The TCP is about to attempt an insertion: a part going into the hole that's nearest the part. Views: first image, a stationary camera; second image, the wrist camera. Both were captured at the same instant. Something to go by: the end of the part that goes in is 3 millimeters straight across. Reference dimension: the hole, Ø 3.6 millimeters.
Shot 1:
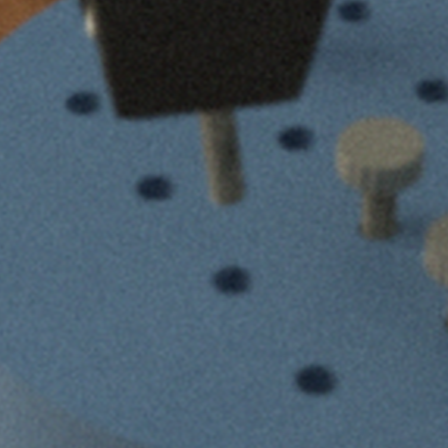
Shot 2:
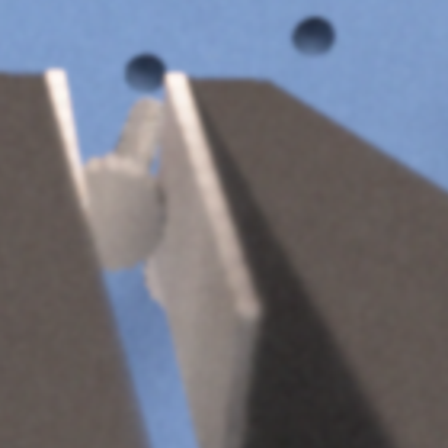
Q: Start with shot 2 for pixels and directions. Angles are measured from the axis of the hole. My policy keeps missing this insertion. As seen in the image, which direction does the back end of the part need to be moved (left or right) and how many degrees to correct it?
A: Right, 8 degrees
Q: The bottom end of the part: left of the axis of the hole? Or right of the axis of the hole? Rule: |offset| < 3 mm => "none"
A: none
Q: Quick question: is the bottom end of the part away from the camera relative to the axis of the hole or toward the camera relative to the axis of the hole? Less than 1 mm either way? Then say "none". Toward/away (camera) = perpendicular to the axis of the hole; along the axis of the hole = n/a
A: none
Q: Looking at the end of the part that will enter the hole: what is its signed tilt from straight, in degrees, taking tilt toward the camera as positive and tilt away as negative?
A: -8°
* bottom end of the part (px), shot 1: (227, 193)
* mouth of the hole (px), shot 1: (233, 280)
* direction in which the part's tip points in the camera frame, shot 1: [0.17, 0.63, 0.76]
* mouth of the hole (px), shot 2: (145, 73)
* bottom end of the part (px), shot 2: (148, 115)
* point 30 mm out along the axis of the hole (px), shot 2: (169, 238)
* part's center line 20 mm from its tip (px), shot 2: (117, 197)
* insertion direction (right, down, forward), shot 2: [0.03, -0.37, 0.93]
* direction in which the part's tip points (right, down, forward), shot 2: [0.19, -0.25, 0.95]
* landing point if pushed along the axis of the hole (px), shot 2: (142, 69)
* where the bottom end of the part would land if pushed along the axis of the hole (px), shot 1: (229, 283)
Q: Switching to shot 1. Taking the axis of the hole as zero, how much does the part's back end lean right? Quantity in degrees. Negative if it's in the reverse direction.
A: -4
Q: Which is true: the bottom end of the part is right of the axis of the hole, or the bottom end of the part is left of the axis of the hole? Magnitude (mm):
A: left, 0.3 mm
